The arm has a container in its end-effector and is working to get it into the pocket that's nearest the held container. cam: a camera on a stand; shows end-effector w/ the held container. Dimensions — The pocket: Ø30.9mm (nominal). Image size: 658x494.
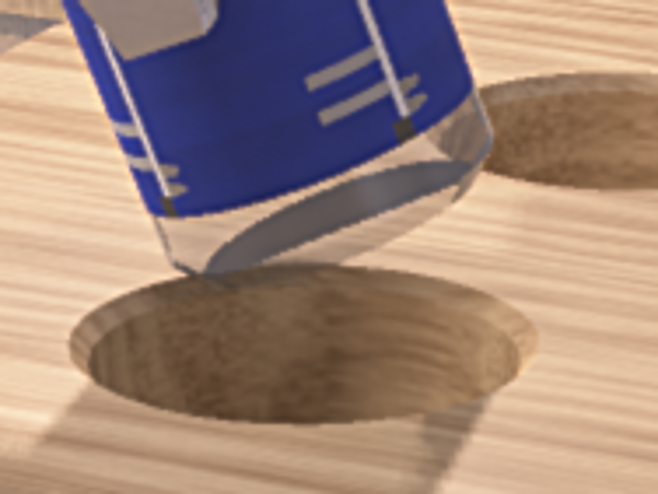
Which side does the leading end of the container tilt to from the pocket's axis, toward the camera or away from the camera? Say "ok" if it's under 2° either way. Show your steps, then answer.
If it were straight, the container would be seen about 72° from end-on
It's seen about 76° from end-on
Its top leans 76 - 72 = 4° away from the camera, so its leading end points toward the camera
So: Toward
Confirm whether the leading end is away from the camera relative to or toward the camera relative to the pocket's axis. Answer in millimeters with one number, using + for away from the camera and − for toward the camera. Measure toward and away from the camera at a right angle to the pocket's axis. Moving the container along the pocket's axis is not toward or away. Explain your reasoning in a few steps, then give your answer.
Leading end at (339, 221), pocket at (304, 340)
Gap along the axis ≈ 4.9 mm
Pushed straight in, it lands at (340, 286)
Its miss has a component of 54.2 px away from the camera
Scale that way ≈ 4.61 px/mm
Offset = 54.2 / 4.61 = 11.8 mm
So: 11.8
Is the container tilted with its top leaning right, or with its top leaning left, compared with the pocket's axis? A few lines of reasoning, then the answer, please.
Leading end at (339, 221)
10 mm back along its center line: (290, 95)
If it were straight, that would be at (338, 88)
The difference has a component of 48.4 px left
At about 13.89 px/mm, that's 48.4 / 13.89 = 3.5 mm
Its top leans asin(3.5 / 10) = 20° that way, so its leading end points right
So: Left
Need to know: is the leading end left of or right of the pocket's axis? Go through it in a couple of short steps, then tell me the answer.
Leading end at (339, 221), pocket at (304, 340)
Gap along the axis ≈ 4.9 mm
Pushed straight in, it lands at (340, 286)
Its miss has a component of 36.4 px right
Scale that way ≈ 13.83 px/mm
Offset = 36.4 / 13.83 = 2.6 mm
So: Right
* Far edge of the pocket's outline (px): (304, 270)
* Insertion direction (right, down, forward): [-0.01, 0.89, 0.45]
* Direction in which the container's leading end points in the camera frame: [0.34, 0.85, 0.40]
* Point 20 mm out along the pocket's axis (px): (301, 64)
